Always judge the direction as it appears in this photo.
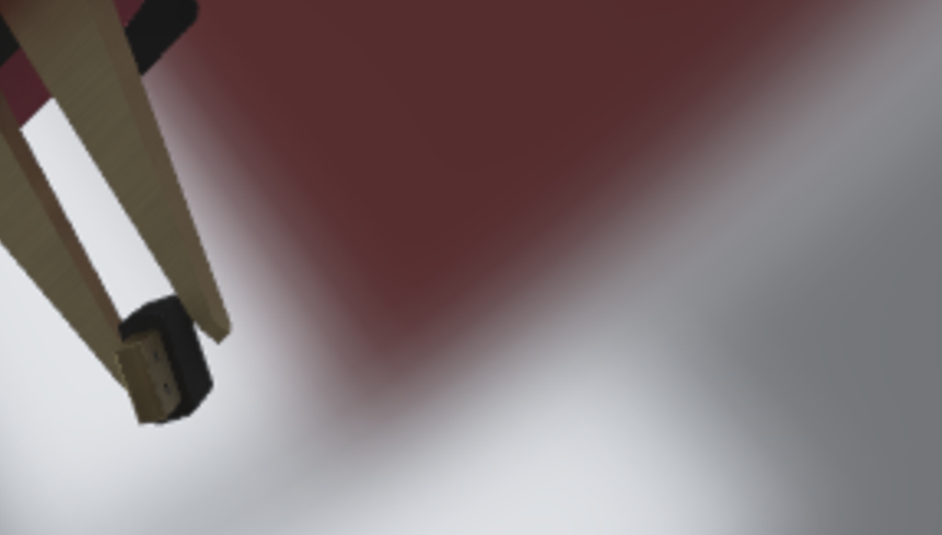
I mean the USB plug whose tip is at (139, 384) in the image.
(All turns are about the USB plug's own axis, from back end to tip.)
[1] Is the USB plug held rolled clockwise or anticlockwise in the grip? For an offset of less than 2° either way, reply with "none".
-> clockwise
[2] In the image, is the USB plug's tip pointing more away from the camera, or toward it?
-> toward
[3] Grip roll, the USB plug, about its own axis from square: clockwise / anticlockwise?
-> clockwise
